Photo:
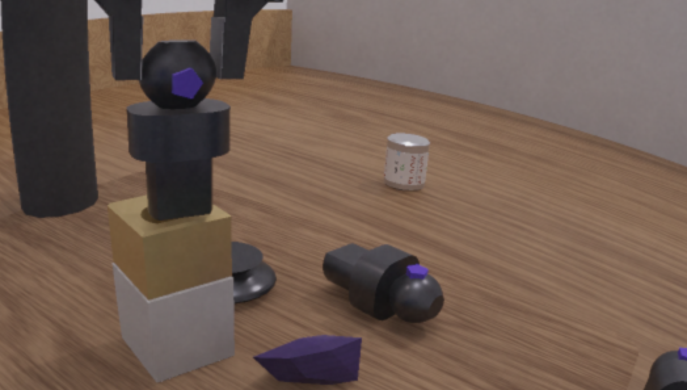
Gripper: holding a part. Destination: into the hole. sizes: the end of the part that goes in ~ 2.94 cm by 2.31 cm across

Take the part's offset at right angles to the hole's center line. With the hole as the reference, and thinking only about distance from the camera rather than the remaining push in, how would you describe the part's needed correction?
Further from the camera
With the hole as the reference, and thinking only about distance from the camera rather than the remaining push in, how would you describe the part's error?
Closer to the camera than the target
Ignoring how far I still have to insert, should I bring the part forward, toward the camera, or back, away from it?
I should bring it back.
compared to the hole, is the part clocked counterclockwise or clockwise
clockwise
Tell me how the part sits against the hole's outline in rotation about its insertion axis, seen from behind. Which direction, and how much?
Clockwise, 12 degrees
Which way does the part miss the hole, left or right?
right
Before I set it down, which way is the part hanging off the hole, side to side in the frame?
Right
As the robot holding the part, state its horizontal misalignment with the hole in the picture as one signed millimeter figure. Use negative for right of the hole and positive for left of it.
-3 mm
